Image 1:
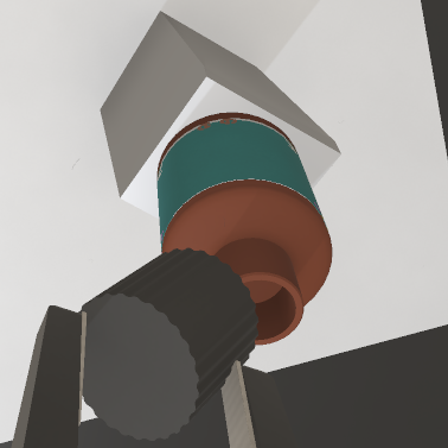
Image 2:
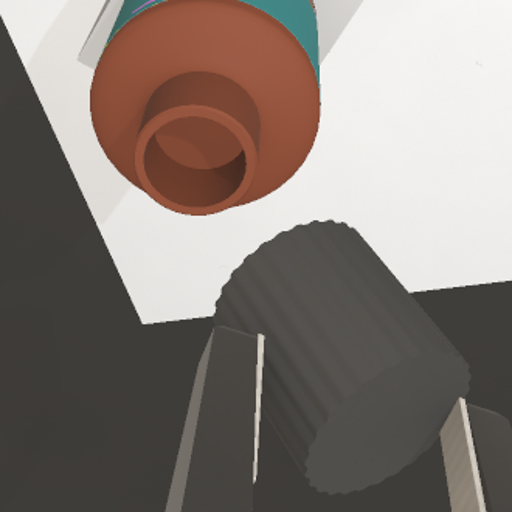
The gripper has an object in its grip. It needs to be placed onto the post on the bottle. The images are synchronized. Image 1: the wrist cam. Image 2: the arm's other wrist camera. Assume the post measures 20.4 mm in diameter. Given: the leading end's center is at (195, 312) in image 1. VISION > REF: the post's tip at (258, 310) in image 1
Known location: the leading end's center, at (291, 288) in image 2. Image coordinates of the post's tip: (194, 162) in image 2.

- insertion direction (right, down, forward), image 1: [0.06, -0.41, 0.91]
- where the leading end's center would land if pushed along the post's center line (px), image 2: (291, 229)
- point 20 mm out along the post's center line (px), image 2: (182, 229)
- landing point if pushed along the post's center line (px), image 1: (189, 263)
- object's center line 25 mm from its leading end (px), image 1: (134, 362)
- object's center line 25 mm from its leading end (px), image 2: (382, 414)
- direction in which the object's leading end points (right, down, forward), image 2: [-0.47, -0.53, 0.71]
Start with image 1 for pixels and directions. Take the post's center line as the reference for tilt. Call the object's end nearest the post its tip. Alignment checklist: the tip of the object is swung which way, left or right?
right
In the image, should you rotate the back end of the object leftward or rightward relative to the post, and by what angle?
Rightward, 27°
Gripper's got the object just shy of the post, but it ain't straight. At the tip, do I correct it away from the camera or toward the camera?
Toward
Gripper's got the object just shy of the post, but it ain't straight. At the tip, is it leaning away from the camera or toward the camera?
Away
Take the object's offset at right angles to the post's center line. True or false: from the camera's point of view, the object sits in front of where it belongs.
True
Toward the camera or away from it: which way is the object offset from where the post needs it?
Toward
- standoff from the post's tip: 16.5 mm
